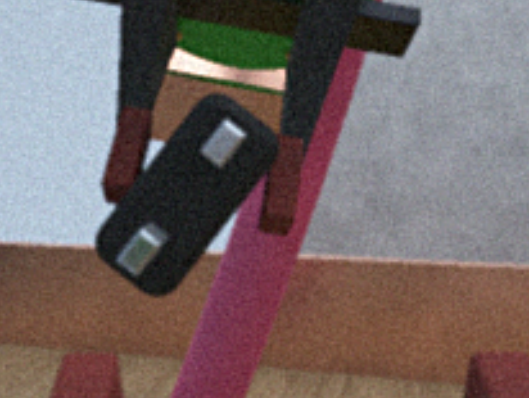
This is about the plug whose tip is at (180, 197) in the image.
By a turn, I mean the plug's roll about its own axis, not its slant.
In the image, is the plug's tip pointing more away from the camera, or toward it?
toward

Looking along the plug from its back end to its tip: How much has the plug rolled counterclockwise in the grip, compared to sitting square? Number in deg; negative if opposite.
27

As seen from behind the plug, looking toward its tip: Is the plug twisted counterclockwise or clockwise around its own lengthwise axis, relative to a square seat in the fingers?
counterclockwise

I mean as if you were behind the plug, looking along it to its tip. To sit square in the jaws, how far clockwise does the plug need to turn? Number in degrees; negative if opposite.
27

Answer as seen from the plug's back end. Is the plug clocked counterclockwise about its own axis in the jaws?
yes
